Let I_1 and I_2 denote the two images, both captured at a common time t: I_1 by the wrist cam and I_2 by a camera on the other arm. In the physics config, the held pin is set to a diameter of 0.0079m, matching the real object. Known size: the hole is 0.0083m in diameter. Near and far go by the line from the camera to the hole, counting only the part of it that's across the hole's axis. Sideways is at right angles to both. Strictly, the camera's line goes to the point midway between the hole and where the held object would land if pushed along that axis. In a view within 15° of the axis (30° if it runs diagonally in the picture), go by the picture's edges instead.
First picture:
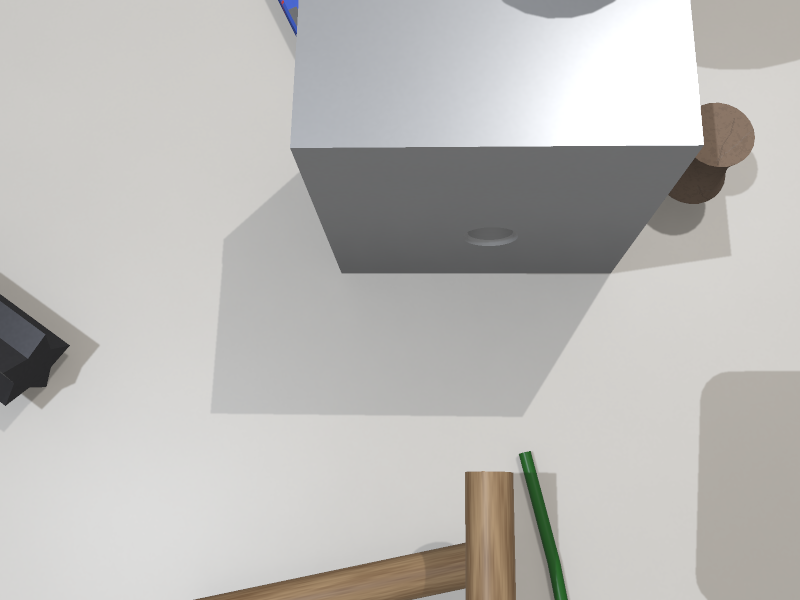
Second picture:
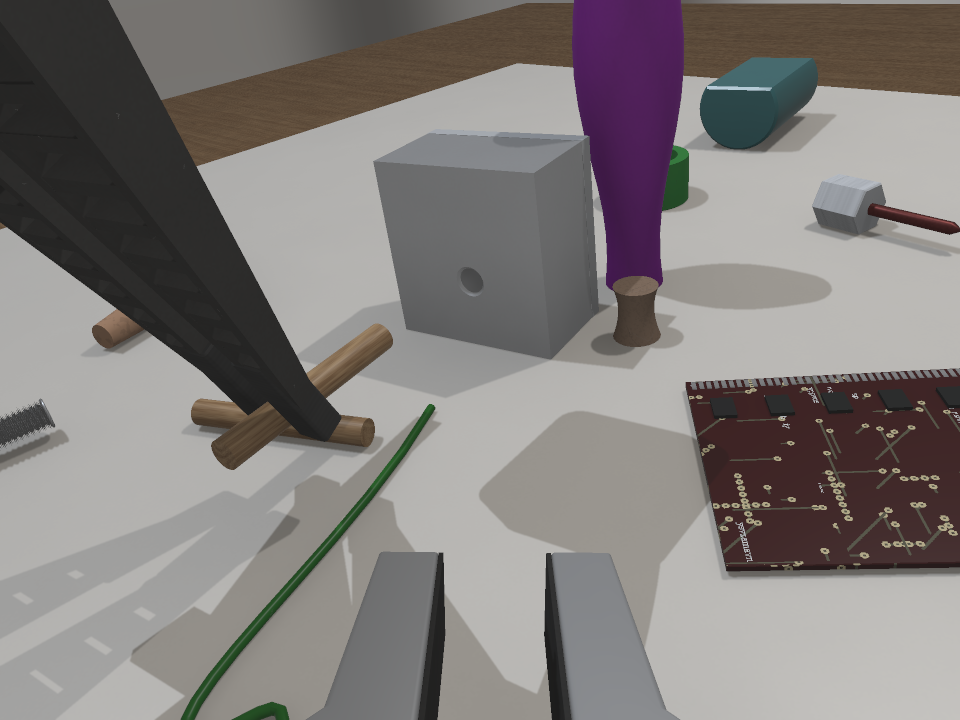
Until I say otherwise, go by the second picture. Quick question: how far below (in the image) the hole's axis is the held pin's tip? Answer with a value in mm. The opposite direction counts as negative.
-3.0

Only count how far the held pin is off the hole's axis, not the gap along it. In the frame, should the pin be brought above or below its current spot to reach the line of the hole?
Below
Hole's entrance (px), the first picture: [490, 236]
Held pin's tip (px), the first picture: [489, 472]
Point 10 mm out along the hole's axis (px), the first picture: [491, 289]
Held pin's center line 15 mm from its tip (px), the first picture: [490, 568]
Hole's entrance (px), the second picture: [470, 281]
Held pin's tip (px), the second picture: [381, 336]
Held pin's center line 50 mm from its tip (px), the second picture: [246, 438]
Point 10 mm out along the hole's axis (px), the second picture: [452, 295]
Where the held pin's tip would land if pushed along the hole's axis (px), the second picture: [466, 272]
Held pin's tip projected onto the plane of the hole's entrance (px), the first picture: [485, 231]

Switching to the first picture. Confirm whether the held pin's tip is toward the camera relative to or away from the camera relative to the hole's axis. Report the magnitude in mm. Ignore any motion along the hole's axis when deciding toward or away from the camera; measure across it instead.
Toward, 3.1 mm
